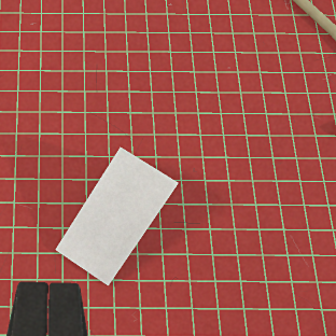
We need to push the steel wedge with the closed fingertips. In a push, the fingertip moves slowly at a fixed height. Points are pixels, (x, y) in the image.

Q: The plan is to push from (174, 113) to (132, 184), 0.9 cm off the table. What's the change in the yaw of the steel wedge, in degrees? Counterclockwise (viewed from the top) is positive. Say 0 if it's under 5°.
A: 0
